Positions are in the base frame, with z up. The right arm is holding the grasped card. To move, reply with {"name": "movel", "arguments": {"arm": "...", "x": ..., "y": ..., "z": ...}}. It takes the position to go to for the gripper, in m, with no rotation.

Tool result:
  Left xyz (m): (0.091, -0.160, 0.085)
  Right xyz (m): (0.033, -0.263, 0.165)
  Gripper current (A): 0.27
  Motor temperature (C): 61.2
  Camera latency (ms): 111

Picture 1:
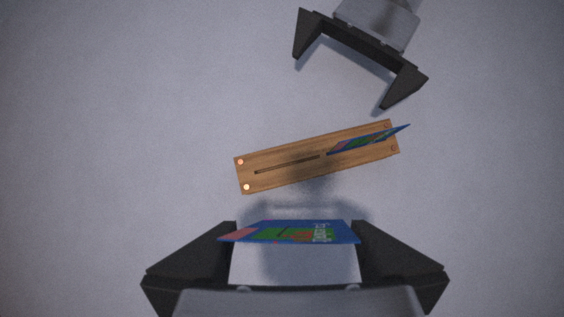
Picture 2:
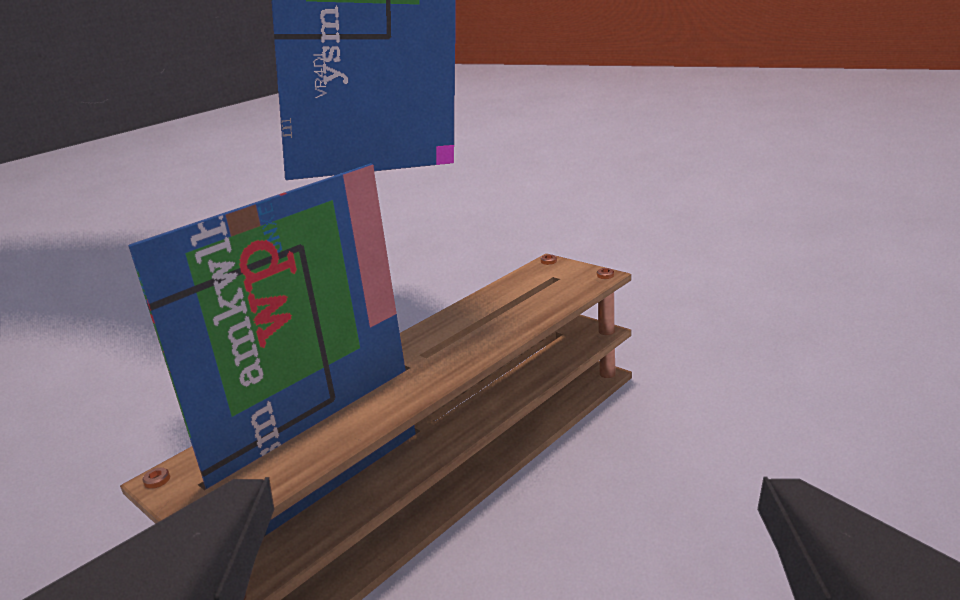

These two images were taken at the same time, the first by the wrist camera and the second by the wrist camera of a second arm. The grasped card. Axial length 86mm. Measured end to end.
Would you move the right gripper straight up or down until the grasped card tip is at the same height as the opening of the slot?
{"name": "movel", "arguments": {"arm": "right", "x": 0.033, "y": -0.263, "z": 0.130}}
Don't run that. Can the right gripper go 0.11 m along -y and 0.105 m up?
{"name": "movel", "arguments": {"arm": "right", "x": 0.033, "y": -0.373, "z": 0.270}}
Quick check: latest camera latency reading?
111 ms
